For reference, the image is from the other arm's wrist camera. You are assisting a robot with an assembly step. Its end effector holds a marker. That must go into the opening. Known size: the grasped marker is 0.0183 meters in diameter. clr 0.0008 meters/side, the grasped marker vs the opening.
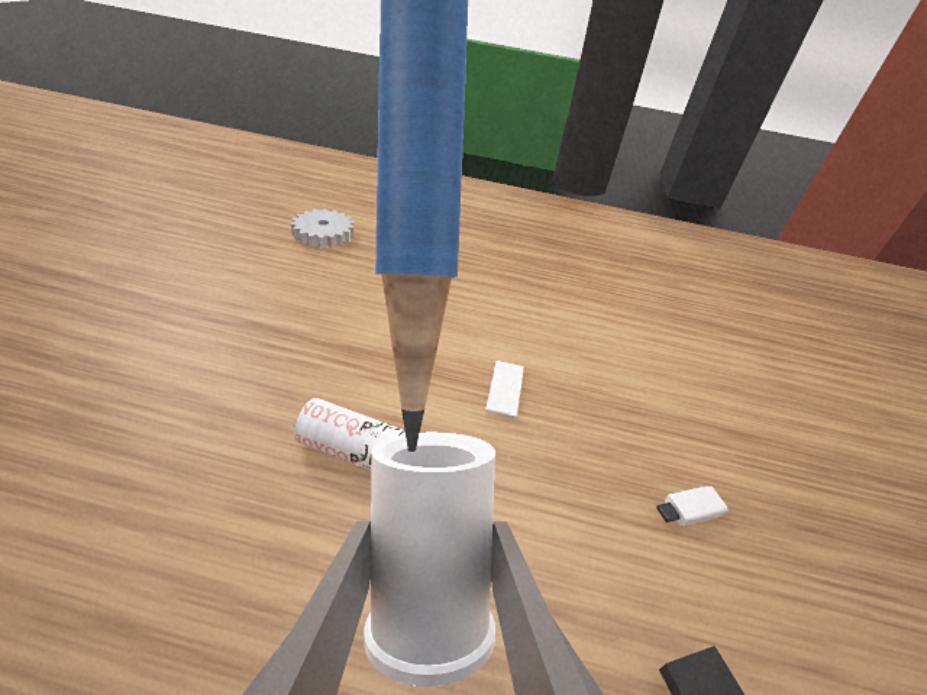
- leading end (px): (411, 450)
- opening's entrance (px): (433, 449)
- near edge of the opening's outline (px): (434, 464)
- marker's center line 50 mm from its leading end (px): (418, 231)
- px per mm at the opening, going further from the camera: 1.4
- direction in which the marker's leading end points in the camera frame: [-0.04, 0.99, 0.12]
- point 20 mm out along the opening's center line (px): (435, 365)
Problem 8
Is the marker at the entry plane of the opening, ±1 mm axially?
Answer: yes
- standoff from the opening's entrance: 0.2 mm
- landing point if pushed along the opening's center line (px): (411, 451)
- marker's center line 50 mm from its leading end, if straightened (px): (415, 231)
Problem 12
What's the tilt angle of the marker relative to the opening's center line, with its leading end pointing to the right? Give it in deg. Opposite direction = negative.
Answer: -1
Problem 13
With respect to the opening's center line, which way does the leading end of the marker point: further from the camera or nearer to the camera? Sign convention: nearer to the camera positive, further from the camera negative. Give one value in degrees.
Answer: 0
